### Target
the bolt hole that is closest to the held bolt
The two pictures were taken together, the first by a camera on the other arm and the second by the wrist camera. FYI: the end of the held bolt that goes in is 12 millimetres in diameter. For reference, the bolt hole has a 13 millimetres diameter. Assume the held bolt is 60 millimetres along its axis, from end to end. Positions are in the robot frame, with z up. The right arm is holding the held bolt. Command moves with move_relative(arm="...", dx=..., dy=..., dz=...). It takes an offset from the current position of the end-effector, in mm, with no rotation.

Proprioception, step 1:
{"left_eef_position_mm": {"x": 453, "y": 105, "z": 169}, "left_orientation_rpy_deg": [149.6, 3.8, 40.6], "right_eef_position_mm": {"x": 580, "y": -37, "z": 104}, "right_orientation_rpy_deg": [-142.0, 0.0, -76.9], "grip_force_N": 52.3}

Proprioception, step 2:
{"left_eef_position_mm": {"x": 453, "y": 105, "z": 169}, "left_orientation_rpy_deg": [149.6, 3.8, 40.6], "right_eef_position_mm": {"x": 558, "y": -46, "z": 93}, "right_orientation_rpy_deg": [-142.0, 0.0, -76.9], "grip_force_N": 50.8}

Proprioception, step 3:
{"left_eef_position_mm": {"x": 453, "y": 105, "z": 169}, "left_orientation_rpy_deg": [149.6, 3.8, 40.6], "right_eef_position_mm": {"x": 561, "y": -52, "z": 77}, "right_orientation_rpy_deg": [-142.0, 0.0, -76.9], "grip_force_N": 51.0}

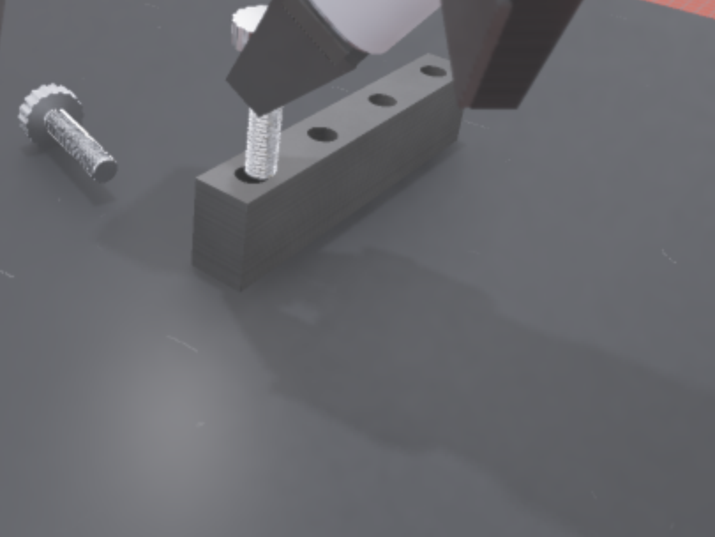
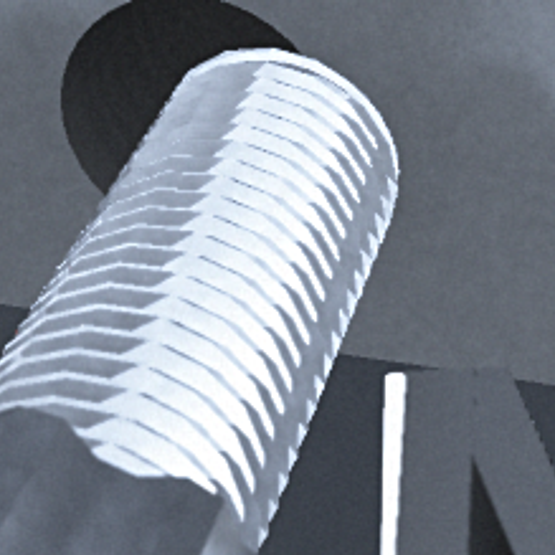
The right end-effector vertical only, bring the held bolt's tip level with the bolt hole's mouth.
move_relative(arm="right", dx=0, dy=0, dz=0)
